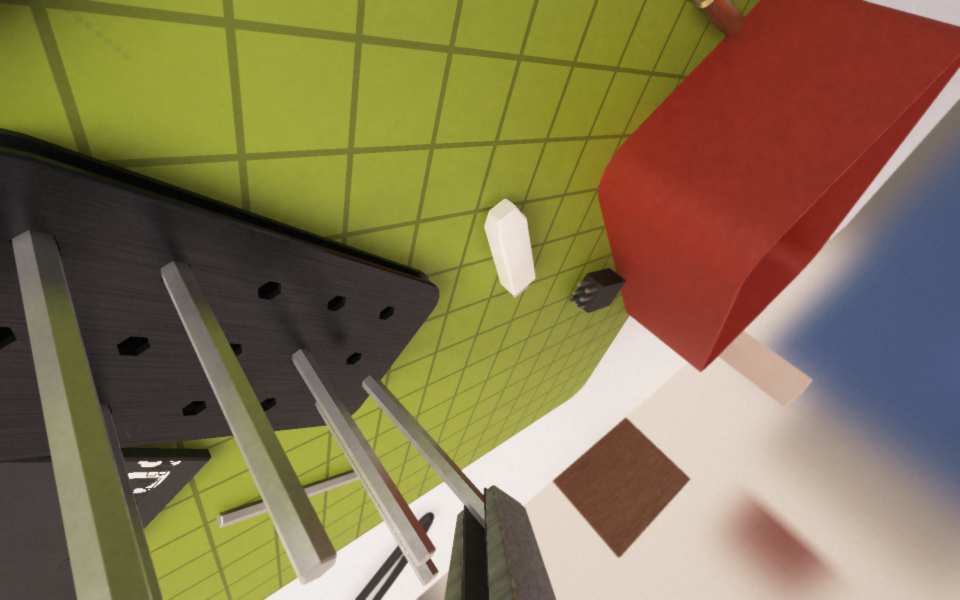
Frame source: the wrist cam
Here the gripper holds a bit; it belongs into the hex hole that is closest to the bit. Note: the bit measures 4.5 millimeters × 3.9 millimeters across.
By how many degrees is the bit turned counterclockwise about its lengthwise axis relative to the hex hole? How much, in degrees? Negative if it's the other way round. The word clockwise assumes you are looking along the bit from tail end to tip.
-1
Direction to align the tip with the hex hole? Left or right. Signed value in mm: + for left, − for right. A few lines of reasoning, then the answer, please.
Tip at (368, 379), hex hole at (353, 358)
Gap along the axis ≈ 8.2 mm
Pushed straight in, it lands at (353, 359)
Its miss has a component of 0.4 px left
Scale that way ≈ 3.78 px/mm
Offset = 0.4 / 3.78 = 0.1 mm
So: -0.1
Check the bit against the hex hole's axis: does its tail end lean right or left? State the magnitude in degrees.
Right, 5 degrees
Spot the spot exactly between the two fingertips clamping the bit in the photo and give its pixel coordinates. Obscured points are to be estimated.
(491, 507)
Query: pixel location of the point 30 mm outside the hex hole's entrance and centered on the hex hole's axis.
(412, 442)
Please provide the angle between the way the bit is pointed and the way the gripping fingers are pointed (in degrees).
49 degrees
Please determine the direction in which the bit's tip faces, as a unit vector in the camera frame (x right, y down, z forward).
[-0.69, -0.56, 0.46]
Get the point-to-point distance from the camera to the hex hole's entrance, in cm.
12.7 cm
